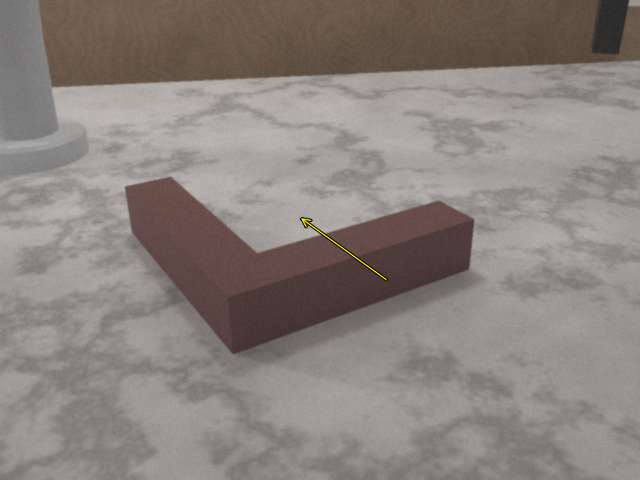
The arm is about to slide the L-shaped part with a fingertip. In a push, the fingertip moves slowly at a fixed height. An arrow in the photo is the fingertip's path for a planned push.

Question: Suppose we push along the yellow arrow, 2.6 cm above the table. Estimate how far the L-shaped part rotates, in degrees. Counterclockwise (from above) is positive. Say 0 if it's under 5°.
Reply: 28
